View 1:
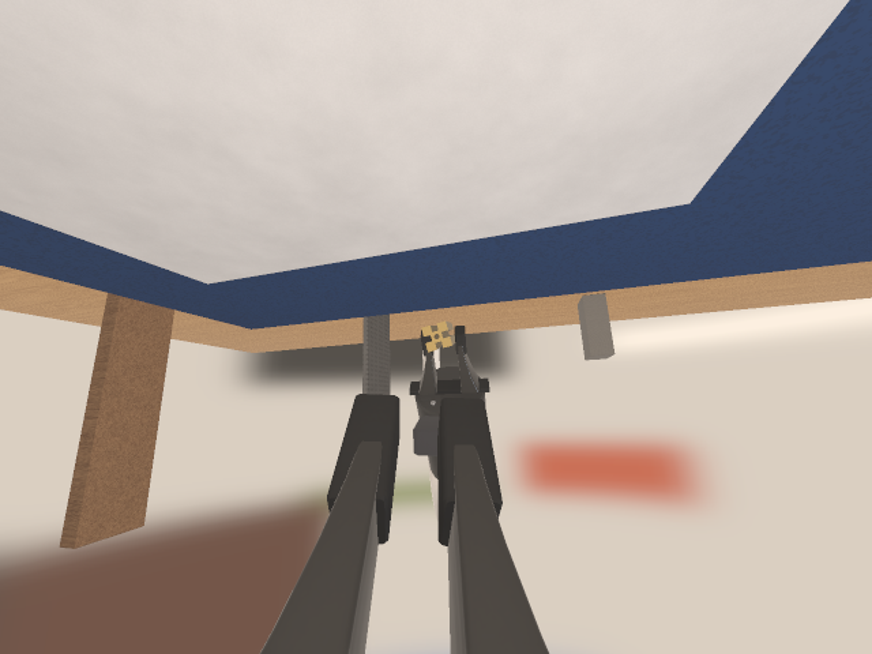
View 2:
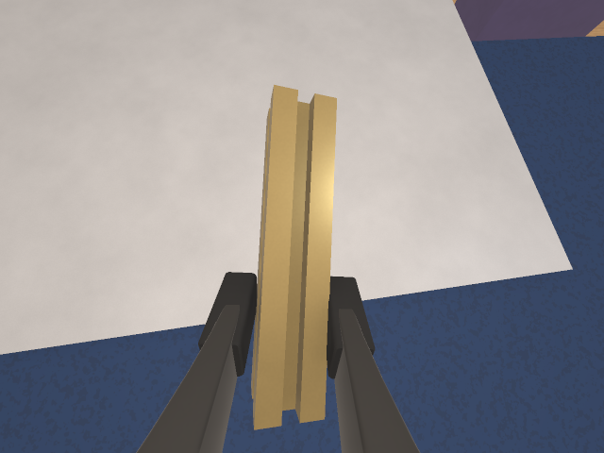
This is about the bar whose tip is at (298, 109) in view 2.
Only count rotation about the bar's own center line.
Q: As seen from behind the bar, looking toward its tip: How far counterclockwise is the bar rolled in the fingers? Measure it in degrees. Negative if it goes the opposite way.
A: -12.3

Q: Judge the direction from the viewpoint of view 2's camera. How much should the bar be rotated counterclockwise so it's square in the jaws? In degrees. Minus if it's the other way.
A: 12.3

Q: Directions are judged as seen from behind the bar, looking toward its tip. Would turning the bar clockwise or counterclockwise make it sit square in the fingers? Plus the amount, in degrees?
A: counterclockwise, 12.3°

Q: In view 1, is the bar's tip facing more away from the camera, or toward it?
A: toward

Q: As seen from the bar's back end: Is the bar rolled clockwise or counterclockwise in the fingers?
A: clockwise
